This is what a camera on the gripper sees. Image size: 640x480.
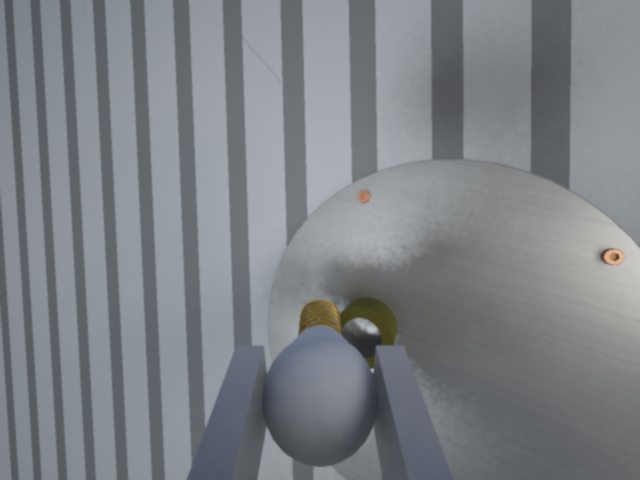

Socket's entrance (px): (361, 338)
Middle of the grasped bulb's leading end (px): (319, 314)
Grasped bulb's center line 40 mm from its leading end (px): (319, 431)
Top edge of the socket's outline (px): (361, 318)
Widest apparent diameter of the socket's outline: 42 px
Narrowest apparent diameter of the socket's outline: 37 px
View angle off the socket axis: 25°
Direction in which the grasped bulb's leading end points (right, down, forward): [0.00, -0.39, 0.92]
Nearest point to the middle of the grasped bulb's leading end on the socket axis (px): (354, 349)
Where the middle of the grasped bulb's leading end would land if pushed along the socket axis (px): (328, 307)
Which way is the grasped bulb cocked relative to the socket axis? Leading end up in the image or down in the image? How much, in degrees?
Up, 21°
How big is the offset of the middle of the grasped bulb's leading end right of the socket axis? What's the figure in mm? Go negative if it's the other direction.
-12
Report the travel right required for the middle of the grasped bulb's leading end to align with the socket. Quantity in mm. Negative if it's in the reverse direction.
12
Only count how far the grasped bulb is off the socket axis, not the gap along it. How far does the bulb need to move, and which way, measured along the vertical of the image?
10 mm toward the bottom
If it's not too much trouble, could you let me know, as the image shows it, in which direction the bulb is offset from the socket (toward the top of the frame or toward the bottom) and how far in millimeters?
Toward the top of the frame, 10 mm
